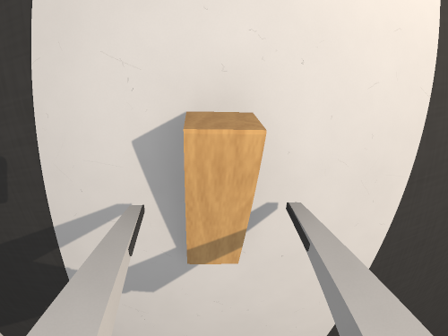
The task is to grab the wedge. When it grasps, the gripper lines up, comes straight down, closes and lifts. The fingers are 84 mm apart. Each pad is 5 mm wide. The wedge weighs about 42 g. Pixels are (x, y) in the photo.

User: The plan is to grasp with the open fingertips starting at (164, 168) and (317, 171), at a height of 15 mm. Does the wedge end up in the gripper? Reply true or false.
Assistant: true
